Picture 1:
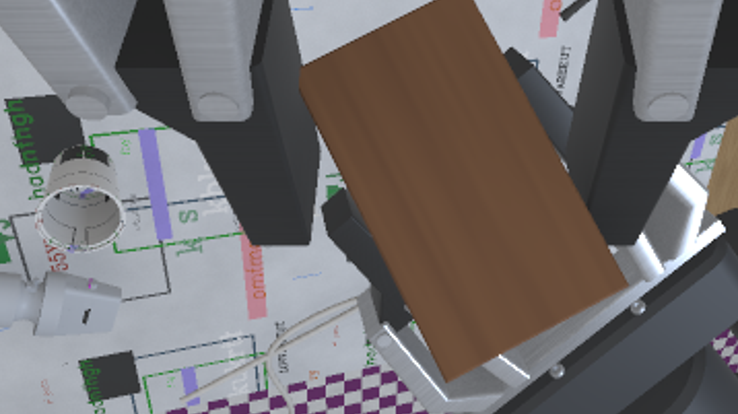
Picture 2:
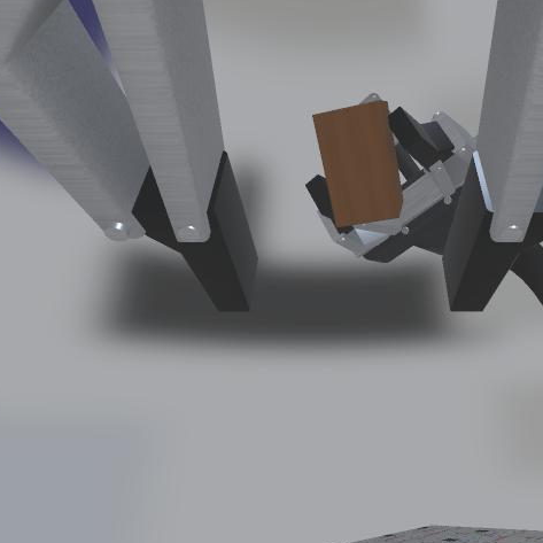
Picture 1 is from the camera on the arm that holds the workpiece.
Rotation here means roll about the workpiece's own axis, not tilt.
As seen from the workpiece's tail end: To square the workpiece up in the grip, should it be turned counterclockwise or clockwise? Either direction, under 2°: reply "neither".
Clockwise
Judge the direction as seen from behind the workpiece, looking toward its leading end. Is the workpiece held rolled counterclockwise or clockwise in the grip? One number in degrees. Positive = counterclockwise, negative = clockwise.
27
